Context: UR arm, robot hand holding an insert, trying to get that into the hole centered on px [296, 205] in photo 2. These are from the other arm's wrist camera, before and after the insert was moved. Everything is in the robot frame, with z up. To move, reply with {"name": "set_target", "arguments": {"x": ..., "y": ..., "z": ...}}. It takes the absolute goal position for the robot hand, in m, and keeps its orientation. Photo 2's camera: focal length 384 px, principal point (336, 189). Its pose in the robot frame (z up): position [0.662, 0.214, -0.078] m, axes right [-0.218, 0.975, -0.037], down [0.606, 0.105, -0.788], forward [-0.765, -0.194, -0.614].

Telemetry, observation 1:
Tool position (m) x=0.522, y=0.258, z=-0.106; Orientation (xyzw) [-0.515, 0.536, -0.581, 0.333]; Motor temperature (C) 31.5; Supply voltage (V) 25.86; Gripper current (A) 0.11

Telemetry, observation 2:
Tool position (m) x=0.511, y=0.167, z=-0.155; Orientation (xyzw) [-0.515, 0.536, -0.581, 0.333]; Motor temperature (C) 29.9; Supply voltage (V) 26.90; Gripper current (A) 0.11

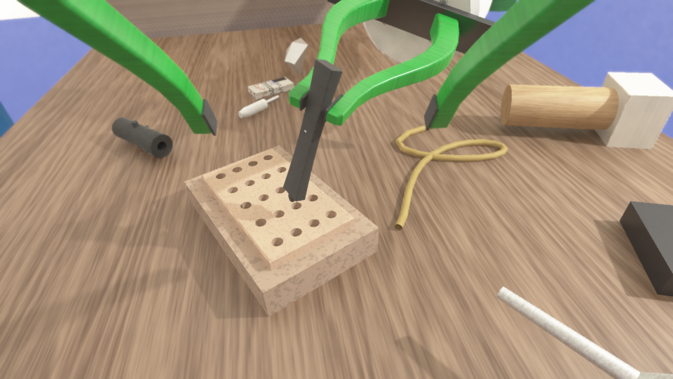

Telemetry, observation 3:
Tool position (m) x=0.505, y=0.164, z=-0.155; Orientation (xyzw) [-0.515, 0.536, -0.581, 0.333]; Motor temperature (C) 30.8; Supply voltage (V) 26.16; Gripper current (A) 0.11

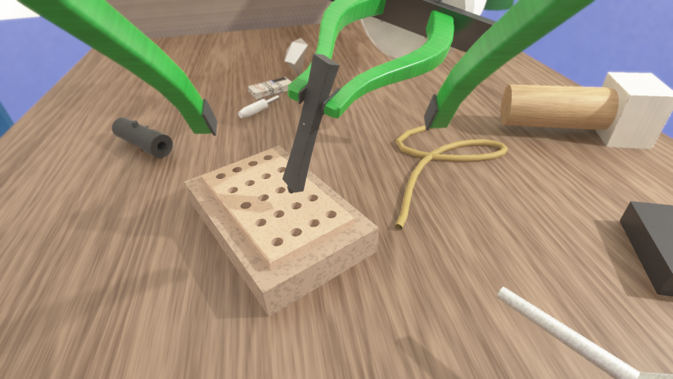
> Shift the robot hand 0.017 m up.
{"name": "set_target", "arguments": {"x": 0.505, "y": 0.164, "z": -0.138}}
